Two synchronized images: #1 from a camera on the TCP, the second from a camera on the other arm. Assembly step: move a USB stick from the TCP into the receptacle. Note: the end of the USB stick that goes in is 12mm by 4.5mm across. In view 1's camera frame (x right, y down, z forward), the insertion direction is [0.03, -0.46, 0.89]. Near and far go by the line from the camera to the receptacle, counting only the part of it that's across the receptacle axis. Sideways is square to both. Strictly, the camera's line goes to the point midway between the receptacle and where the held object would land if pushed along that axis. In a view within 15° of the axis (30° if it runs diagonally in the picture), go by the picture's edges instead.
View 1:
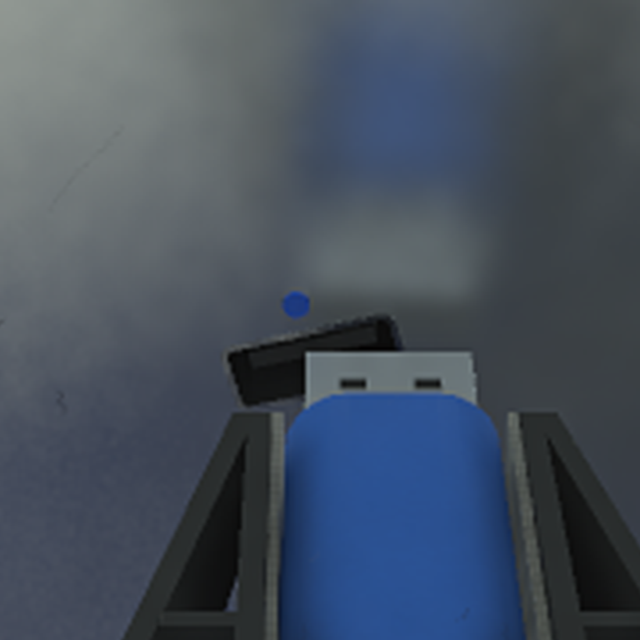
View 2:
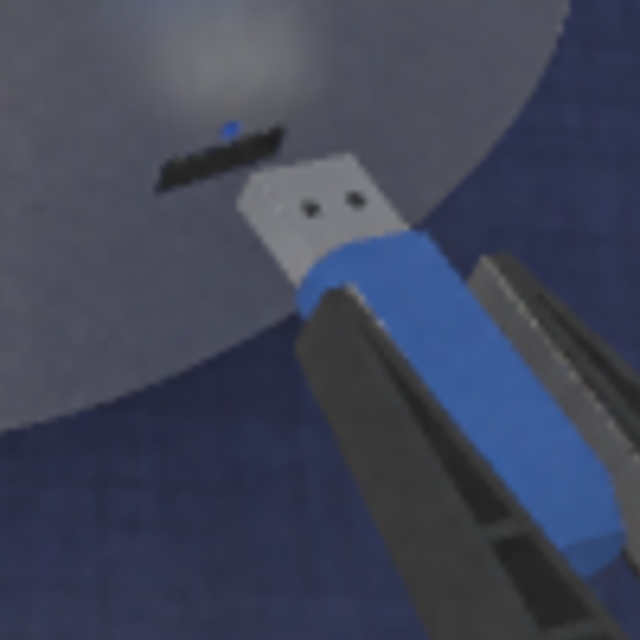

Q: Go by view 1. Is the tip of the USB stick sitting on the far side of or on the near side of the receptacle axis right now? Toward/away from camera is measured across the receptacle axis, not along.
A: near side
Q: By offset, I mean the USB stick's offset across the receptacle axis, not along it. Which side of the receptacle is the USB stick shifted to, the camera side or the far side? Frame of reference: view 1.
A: The camera side, 2 mm.
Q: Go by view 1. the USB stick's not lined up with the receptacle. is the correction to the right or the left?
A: to the left
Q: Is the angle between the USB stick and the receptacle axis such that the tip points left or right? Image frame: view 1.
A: left
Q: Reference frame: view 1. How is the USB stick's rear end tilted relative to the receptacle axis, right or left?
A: right
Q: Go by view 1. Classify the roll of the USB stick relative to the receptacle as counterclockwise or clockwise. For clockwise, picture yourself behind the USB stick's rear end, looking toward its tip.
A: clockwise
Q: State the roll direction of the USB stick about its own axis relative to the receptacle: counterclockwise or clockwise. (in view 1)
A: clockwise
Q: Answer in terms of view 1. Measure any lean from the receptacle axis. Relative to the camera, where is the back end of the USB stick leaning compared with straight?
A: Toward the camera
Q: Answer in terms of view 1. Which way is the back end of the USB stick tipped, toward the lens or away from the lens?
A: Toward the lens
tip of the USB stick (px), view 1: (388, 378)
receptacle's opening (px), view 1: (314, 363)
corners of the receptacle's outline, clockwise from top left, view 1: (225, 352), (387, 318), (404, 373), (243, 407)
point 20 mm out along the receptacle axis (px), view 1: (304, 515)
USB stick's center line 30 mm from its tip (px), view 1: (399, 582)
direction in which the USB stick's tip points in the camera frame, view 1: [0.00, -0.36, 0.93]
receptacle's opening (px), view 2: (220, 159)
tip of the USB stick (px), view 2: (293, 178)
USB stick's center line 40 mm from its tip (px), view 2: (529, 496)
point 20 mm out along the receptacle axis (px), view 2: (315, 327)
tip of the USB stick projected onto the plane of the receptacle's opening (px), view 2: (273, 143)
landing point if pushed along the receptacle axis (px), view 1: (388, 347)
